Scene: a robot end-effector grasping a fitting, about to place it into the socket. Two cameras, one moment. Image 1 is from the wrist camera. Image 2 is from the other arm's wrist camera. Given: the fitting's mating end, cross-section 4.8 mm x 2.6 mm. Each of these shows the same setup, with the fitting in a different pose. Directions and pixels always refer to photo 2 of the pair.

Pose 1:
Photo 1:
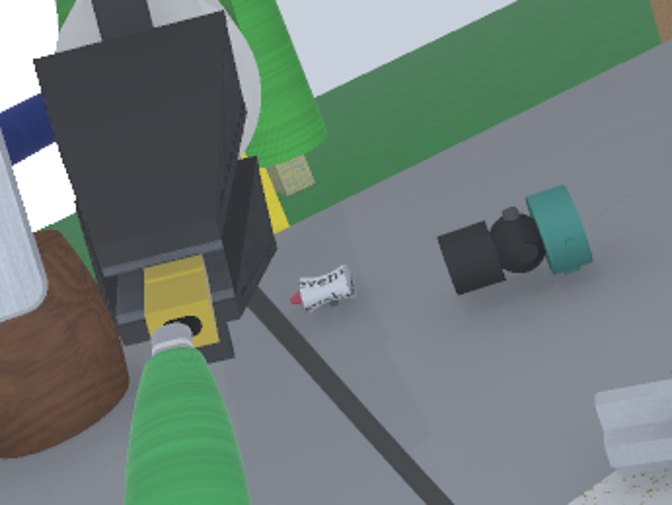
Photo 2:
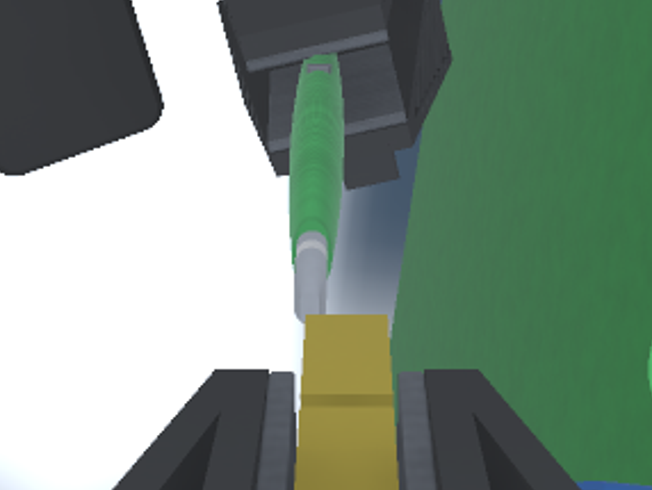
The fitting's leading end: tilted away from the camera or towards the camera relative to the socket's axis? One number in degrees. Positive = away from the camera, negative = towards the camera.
0

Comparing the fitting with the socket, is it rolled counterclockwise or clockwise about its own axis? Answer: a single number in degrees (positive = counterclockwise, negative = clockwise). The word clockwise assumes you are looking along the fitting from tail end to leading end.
0

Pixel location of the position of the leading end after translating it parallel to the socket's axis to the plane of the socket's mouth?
(307, 353)

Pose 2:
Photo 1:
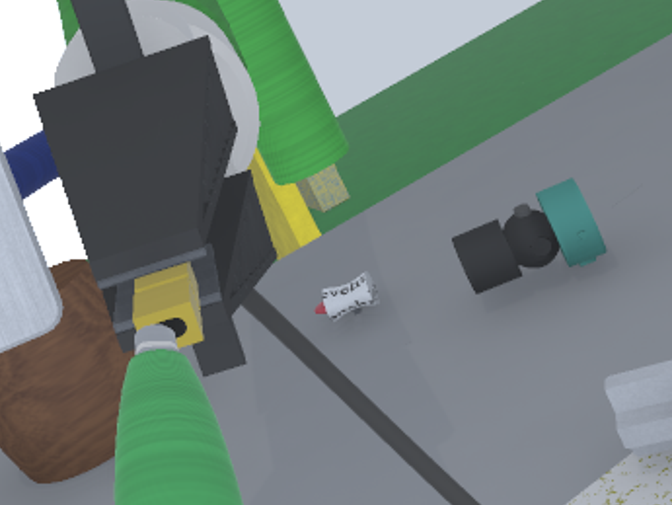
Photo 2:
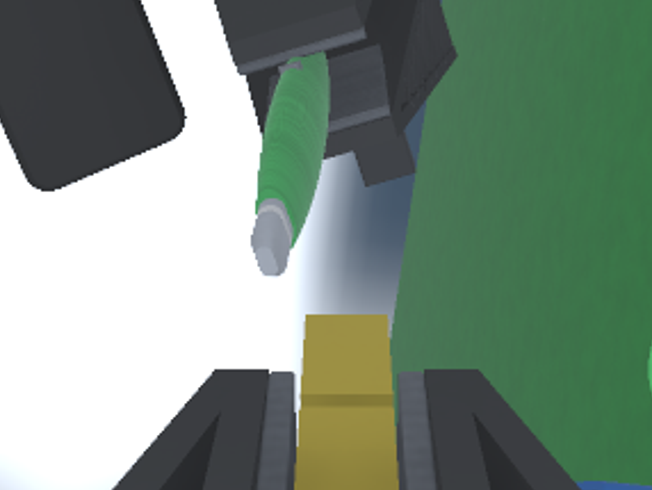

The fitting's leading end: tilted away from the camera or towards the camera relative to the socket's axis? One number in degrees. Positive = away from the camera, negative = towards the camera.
-3

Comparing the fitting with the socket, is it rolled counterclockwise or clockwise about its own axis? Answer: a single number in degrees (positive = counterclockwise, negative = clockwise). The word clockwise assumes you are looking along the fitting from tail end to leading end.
-17

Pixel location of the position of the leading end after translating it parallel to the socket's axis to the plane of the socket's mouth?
(252, 367)
